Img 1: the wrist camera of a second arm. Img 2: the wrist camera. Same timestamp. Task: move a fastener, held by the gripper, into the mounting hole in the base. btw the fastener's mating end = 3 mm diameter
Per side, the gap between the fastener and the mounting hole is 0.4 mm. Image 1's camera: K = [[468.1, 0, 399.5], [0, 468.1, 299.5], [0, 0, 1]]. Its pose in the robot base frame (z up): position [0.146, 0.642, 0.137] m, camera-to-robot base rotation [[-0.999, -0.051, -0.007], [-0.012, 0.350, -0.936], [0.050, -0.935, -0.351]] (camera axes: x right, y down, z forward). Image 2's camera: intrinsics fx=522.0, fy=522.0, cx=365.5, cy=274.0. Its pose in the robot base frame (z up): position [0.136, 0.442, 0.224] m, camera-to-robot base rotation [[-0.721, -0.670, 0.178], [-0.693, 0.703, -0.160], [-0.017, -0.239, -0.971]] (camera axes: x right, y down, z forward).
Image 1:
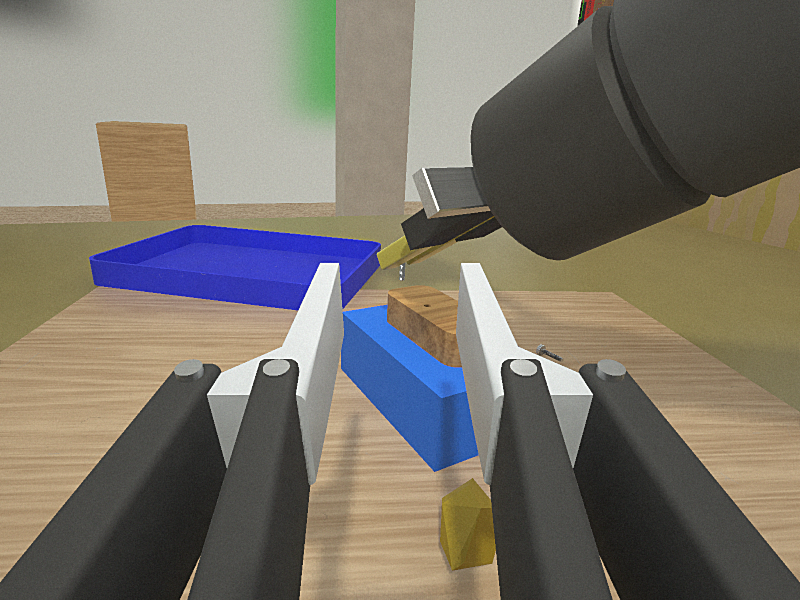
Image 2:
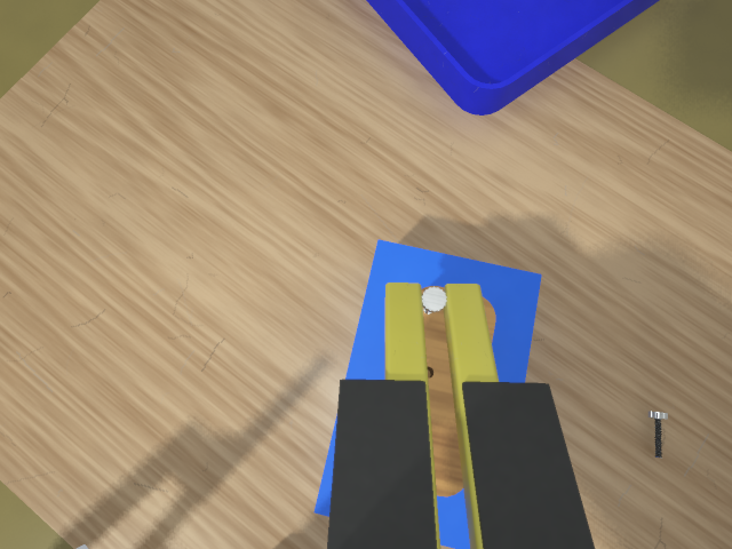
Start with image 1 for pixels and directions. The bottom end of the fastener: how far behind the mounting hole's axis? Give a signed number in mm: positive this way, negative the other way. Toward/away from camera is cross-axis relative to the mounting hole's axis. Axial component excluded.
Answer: +13.1
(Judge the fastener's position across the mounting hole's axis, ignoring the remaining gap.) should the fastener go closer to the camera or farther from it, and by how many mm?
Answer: closer to the camera, 13.1 mm
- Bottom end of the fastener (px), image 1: [401, 279]
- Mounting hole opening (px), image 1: [427, 305]
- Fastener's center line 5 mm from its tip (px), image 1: [402, 270]
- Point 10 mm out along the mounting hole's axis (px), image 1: [428, 286]
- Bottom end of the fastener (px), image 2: [428, 309]
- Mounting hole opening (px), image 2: [428, 372]
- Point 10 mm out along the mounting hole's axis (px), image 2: [431, 370]
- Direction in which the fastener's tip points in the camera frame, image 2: [0.02, 0.24, 0.97]
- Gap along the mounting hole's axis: 8.4 mm
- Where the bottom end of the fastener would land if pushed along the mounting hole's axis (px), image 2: [425, 314]
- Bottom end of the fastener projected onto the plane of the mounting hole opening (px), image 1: [401, 295]
